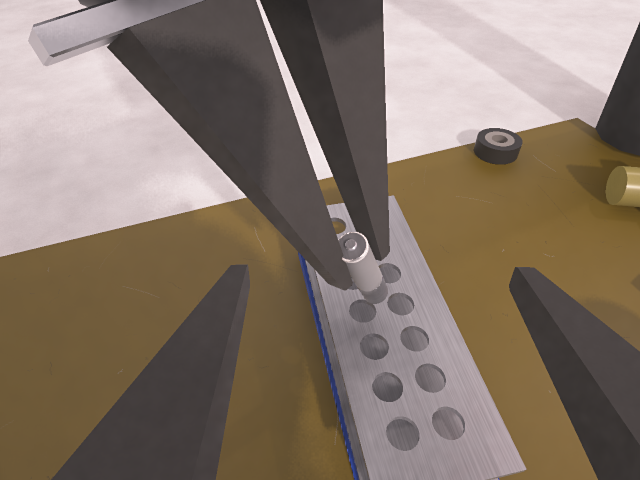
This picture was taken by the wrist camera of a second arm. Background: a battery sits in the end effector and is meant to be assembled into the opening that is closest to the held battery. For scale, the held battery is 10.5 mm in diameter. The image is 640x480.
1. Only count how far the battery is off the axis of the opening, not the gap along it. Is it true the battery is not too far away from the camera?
No

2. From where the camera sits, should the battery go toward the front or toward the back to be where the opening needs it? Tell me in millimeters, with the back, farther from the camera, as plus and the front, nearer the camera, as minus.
-1 mm

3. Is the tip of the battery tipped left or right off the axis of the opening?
right

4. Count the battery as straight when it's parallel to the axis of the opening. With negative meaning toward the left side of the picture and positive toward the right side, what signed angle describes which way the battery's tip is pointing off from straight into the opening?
+13°

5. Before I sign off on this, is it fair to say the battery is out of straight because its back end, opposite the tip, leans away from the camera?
No

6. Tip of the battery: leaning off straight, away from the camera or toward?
Away
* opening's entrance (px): [362, 310]
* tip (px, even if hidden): [375, 291]
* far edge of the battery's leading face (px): [376, 280]
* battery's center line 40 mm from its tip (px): [354, 251]
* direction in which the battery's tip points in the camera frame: [0.29, 0.43, 0.85]
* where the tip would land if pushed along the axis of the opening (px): [372, 309]
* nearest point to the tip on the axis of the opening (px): [365, 292]
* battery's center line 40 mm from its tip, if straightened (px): [387, 223]
